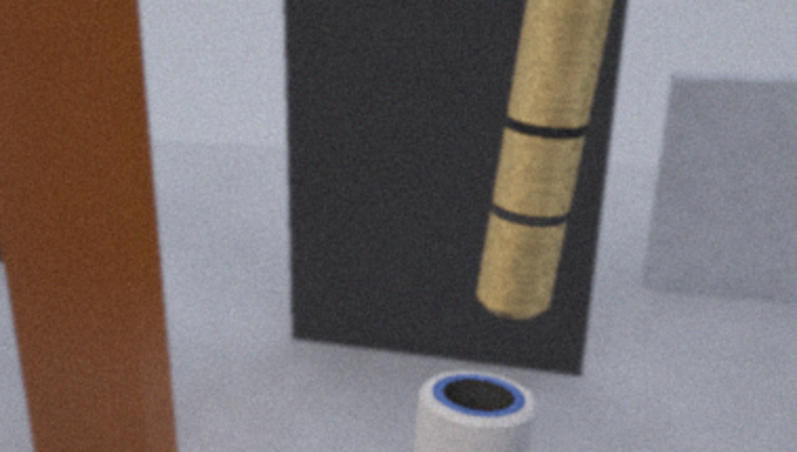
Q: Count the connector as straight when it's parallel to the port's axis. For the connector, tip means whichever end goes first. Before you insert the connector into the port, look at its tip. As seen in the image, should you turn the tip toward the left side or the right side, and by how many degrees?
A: The right side, 2.5 degrees
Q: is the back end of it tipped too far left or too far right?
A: right
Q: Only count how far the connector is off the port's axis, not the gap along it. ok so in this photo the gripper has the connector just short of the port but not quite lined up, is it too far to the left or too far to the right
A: too far to the right
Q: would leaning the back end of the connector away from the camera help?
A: yes
